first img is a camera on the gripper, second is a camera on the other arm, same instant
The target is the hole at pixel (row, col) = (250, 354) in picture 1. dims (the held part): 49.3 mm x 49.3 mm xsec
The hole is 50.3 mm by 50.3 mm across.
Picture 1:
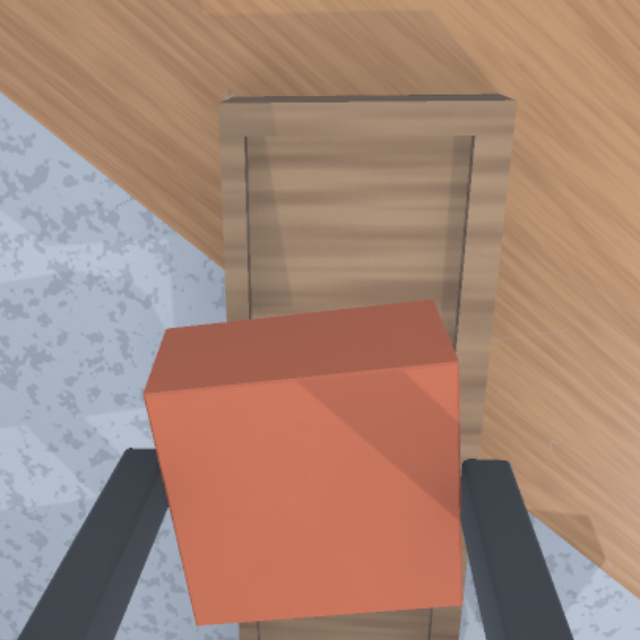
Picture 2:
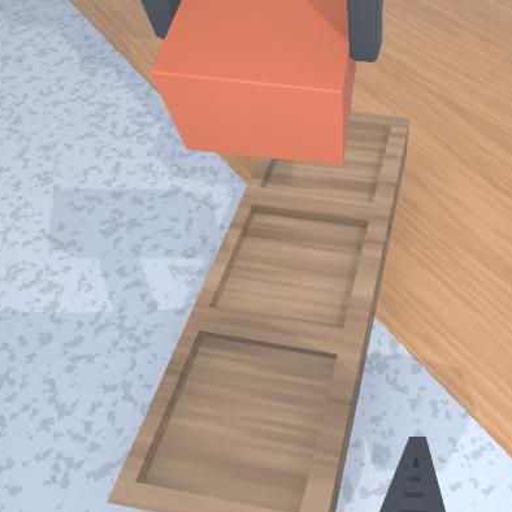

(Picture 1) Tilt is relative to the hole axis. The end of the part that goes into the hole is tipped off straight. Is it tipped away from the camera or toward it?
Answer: toward

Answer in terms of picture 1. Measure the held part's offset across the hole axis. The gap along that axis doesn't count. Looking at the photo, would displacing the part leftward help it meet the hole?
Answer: No

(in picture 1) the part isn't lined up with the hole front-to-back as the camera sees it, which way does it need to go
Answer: forward, toward the camera

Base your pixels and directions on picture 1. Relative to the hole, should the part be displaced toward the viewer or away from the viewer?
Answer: Toward the viewer

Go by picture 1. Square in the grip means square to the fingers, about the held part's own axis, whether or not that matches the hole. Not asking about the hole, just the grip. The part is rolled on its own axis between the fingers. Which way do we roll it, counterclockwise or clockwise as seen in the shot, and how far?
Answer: Clockwise, 6°

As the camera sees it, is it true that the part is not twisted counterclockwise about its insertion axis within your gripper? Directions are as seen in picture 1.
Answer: No

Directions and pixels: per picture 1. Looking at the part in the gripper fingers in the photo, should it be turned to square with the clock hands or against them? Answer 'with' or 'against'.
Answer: with

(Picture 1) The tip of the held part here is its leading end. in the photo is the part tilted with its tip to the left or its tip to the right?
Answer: left

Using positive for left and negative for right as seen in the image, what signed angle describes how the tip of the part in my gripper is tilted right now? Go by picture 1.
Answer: 4°

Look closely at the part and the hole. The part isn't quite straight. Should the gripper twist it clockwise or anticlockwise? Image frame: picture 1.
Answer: clockwise

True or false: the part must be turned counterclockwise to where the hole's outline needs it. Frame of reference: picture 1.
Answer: False

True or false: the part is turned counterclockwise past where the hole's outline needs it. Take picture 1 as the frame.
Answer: True
